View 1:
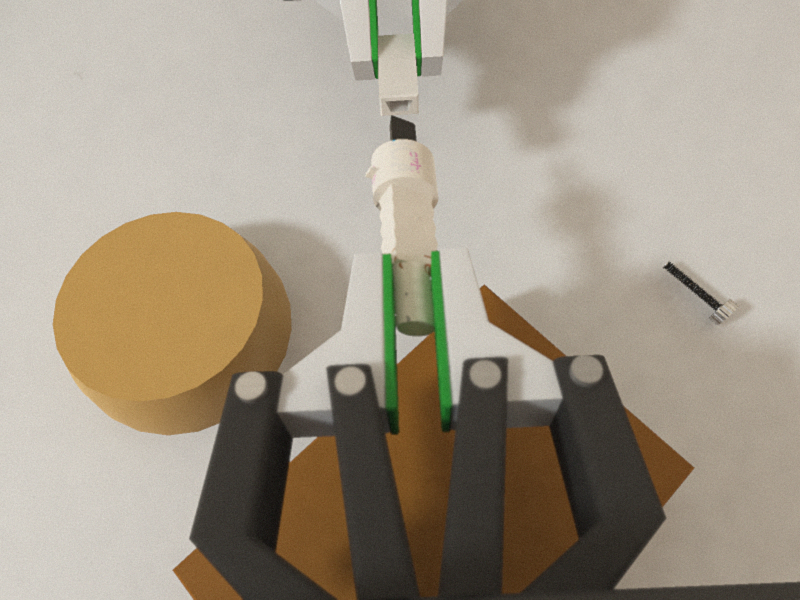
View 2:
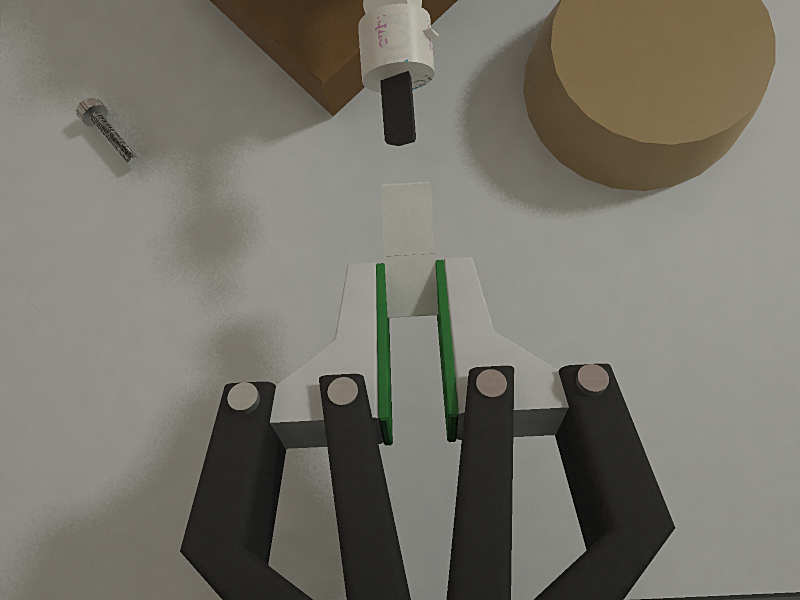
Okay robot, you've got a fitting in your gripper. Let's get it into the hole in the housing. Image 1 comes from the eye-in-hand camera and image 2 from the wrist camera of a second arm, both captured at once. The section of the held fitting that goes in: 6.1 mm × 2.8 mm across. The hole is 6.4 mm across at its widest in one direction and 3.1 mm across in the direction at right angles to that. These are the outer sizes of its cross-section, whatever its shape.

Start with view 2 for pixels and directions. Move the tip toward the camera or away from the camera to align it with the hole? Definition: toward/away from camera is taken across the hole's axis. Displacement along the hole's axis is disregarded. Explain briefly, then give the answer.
View 2: tip at [403, 142], hole at [405, 186]
View 1: tip at [400, 122], hole at [399, 106]
Let g be the gap along the axis, d the offset away from view 2's camera, and s the offset to the right in view 2
s ≈ 0.0 mm
In view 2 it looks 7.8 mm out along the axis: 0.98 g - 0.22 d = 7.8
In view 1 it looks 3.6 mm out along the axis: 0.62 g + 0.78 d + 0.01 s = 3.6
Solving: g = 7.6 mm, d = -1.5 mm
=> Away

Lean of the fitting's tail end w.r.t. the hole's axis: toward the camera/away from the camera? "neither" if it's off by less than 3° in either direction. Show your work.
Tip at [403, 142]
20 mm back along its center line: [395, 36]
If it were straight, that would be at [397, 34]
The difference has a component of 1.6 px away from the camera
At about 2.63 px/mm, that's 1.6 / 2.63 = 0.6 mm
Its tail end leans asin(0.6 / 20) = 2° that way, so its tip points toward the camera
=> neither

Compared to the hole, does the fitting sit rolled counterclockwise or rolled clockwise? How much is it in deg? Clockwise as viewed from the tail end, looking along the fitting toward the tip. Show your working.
Across its tip, its midline runs from [391, 145] to [415, 139]
Matched to the hole, that would run from [389, 143] to [417, 141]
So it's rolled about 30° clockwise
=> Clockwise, 30°

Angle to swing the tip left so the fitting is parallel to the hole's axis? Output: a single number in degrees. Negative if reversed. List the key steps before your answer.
Tip at [403, 142]
20 mm back along its center line: [395, 36]
If it were straight, that would be at [397, 34]
The difference has a component of 2.2 px left
At about 5.46 px/mm, that's 2.2 / 5.46 = 0.4 mm
Its tail end leans asin(0.4 / 20) = 1° that way, so its tip points right
=> 1
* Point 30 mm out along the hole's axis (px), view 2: [396, 25]
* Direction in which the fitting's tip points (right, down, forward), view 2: [0.07, 1.00, -0.06]
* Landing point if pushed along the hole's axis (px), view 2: [405, 184]
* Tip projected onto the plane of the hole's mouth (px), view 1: [398, 100]
